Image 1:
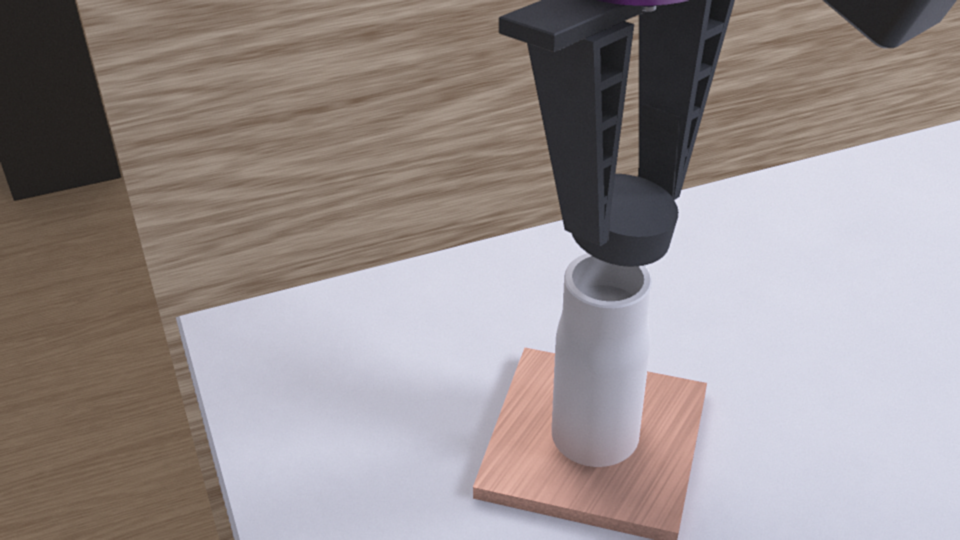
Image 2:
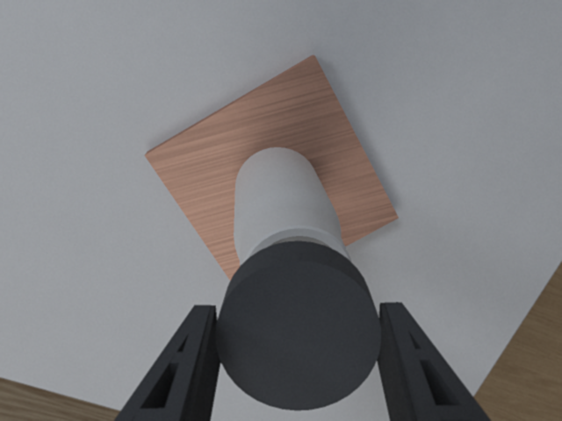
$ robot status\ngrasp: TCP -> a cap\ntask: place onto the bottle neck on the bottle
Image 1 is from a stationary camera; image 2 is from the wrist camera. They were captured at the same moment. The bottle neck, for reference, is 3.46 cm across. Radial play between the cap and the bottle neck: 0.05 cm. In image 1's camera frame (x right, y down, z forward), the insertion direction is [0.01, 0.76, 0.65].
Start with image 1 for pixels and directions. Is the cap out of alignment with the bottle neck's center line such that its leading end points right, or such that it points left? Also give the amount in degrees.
left, 7°
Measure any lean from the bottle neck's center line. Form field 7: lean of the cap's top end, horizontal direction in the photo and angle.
Right, 7°
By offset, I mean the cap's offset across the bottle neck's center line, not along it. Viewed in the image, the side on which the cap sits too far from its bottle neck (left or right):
Right
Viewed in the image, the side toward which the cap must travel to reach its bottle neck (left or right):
Left
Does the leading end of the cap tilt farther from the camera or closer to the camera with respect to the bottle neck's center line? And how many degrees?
closer, 1°
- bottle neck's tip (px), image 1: (608, 277)
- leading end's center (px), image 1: (619, 234)
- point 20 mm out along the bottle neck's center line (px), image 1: (611, 237)
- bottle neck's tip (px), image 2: (297, 279)
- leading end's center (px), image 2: (297, 310)
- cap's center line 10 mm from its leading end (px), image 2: (297, 329)
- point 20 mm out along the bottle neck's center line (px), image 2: (305, 314)
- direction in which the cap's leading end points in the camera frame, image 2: [0.02, -0.25, 0.97]
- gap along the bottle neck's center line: 21.8 mm
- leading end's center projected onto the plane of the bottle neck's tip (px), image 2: (290, 272)
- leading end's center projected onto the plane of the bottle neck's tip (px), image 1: (616, 277)
